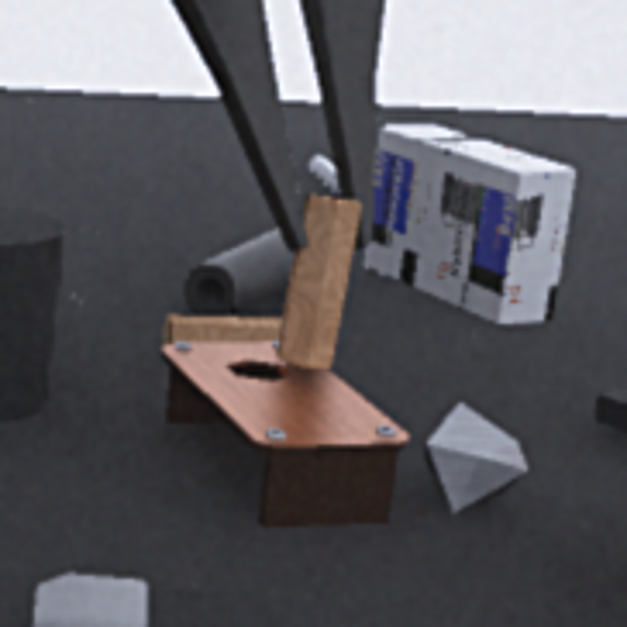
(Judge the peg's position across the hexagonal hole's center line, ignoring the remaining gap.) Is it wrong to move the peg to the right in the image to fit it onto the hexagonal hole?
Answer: Yes
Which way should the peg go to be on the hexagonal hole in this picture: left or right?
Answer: left
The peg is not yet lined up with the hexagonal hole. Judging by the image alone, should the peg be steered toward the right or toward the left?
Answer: Toward the left
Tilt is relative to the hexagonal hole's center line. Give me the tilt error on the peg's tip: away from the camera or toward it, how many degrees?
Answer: Toward the camera, 12°
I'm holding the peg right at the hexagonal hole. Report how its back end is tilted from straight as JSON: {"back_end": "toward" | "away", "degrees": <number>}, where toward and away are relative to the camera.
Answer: {"back_end": "away", "degrees": 12}
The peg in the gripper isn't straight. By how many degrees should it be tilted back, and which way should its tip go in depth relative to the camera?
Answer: 12°, tip away from the camera
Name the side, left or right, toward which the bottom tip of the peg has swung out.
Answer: left
